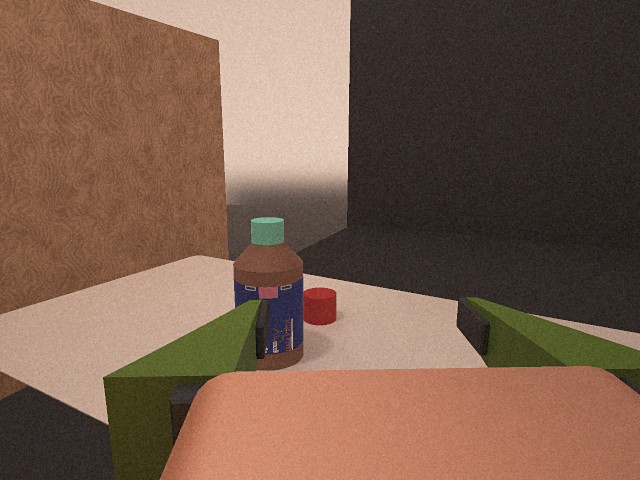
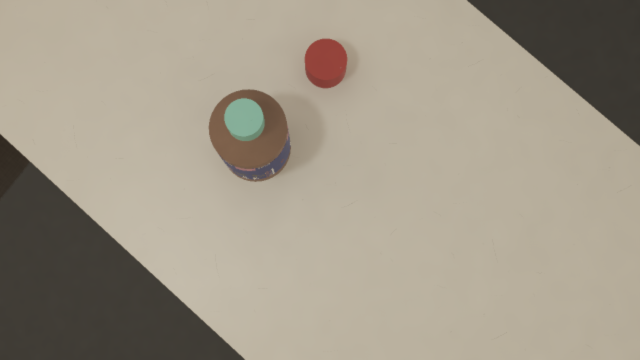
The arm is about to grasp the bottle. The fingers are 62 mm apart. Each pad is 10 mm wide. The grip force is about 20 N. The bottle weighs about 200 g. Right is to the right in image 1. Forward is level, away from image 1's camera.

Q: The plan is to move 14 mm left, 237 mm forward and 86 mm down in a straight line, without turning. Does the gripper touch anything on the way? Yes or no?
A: Yes
